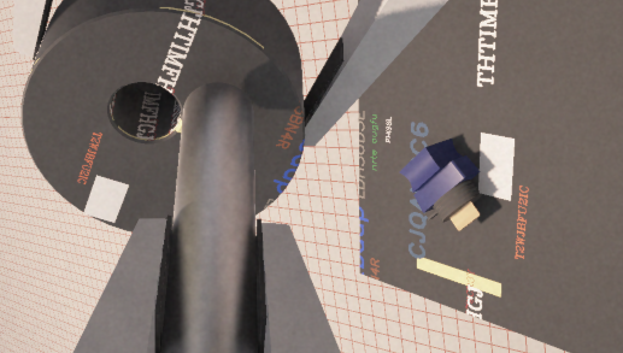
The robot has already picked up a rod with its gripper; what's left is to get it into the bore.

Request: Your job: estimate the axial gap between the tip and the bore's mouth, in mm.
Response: 3 mm
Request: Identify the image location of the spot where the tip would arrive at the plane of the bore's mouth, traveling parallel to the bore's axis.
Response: (219, 98)
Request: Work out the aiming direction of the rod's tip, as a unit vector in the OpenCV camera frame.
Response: [0.02, -0.66, 0.75]
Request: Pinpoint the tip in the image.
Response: (218, 107)
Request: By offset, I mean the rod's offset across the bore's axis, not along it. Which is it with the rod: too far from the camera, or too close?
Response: Too close to the camera, 7 mm.
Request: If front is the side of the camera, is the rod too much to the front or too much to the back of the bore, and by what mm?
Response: Too much to the front, 7 mm.
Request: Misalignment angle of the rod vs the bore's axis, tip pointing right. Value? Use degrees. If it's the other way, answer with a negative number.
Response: -1
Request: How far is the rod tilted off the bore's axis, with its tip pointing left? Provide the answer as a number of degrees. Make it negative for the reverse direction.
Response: +1
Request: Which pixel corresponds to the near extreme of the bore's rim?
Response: (148, 83)
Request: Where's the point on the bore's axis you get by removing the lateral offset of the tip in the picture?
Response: (143, 122)
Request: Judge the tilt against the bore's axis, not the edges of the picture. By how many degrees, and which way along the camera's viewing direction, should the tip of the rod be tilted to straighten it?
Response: 2° toward the camera
